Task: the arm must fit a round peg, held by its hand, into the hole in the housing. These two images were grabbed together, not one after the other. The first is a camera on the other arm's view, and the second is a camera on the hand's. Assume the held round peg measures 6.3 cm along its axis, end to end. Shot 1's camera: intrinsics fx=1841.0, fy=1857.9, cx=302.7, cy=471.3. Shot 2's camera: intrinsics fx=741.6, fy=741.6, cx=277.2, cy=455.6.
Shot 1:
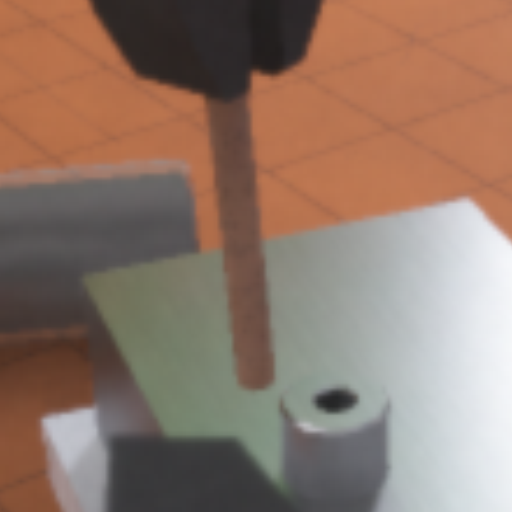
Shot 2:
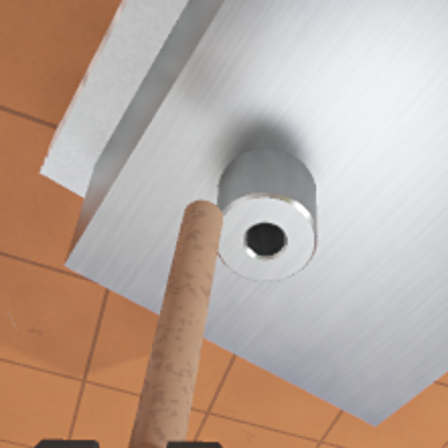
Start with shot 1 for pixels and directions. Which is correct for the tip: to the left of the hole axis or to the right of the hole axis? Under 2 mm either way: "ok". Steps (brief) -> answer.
Tip at (256, 381), hole at (334, 399)
Gap along the axis ≈ 4.0 mm
Pushed straight in, it lands at (257, 411)
Its miss has a component of 77.2 px left
Scale that way ≈ 8.67 px/mm
Offset = 77.2 / 8.67 = 8.9 mm
So: left
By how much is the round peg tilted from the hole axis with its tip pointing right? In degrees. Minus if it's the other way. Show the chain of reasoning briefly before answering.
Tip at (256, 381)
30 mm back along its center line: (231, 140)
If it were straight, that would be at (245, 138)
The difference has a component of 14.2 px left
At about 9.62 px/mm, that's 14.2 / 9.62 = 1.5 mm
Its rear end leans asin(1.5 / 30) = 3° that way, so its tip points right
So: 3
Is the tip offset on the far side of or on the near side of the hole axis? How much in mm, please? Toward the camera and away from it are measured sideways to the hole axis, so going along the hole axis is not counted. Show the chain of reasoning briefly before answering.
Shot 1: tip at (256, 381), hole at (334, 399)
Shot 2: tip at (203, 216), hole at (265, 241)
Let g be the gap along the axis, d the offset away from shot 1's camera, and s the offset to the right in shot 1
s ≈ -8.9 mm
In shot 1 it looks 2.1 mm out along the axis: 0.83 g + 0.56 d + 0.01 s = 2.1
In shot 2 it looks -2.4 mm out along the axis: 0.58 g - 0.5 d + 0.64 s = -2.4
Solving: g = 4.0 mm, d = -2.0 mm
So: 2.0 mm to the near side
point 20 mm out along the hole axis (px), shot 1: (332, 246)
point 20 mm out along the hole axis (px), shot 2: (260, 357)
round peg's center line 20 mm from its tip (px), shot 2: (179, 334)
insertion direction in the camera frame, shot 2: [0.01, -0.79, 0.62]
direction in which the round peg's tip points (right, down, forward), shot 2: [0.05, -0.76, 0.64]
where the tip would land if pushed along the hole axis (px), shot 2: (206, 195)
